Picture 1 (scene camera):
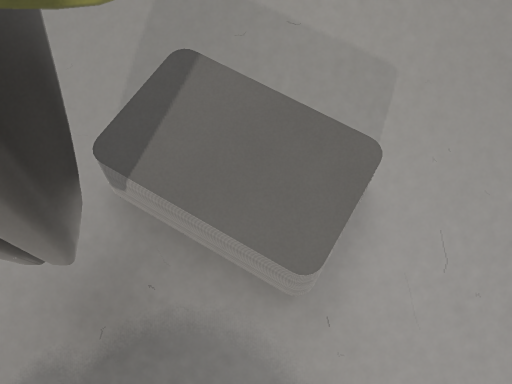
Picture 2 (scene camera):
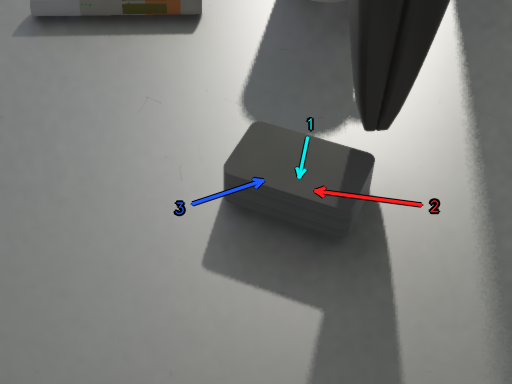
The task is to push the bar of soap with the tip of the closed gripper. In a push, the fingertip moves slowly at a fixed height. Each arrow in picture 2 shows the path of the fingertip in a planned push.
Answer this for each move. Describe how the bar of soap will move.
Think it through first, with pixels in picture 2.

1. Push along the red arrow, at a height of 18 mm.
Center of mass: (298, 177)
Path: (420, 204) to (315, 191)
Looking along the push, its line passes 16 mm left of the center of mass.
Pushing on the left turns it clockwise.
Answer: It slides, and turns clockwise by about 15° (seen from above).
